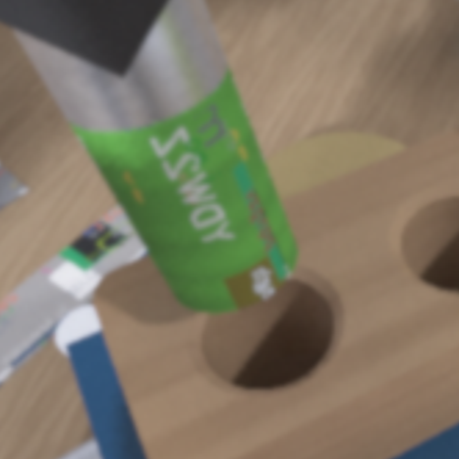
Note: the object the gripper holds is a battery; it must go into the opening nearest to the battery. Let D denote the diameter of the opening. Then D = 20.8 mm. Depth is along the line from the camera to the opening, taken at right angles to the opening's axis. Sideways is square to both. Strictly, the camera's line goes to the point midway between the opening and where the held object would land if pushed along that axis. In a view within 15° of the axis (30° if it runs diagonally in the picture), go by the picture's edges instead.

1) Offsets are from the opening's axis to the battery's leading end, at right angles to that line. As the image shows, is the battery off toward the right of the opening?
No
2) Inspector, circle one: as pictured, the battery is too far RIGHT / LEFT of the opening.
Left
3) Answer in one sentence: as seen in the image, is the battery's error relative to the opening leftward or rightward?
Its error is leftward.
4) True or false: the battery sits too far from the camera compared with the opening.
True
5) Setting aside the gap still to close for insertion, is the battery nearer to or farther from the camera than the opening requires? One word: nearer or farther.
farther
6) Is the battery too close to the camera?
No.
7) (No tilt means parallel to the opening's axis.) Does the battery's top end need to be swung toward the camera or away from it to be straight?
The top end needs to be swung toward the camera.
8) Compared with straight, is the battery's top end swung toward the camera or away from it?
The top end is swung away from the camera.
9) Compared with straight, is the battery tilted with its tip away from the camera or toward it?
It's tilted with its tip toward the camera.
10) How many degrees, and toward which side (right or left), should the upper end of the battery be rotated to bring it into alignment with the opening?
2° to the right
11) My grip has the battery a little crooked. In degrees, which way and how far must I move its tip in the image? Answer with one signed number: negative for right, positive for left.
2°
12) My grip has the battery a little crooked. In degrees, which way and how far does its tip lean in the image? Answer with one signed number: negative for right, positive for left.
-2°
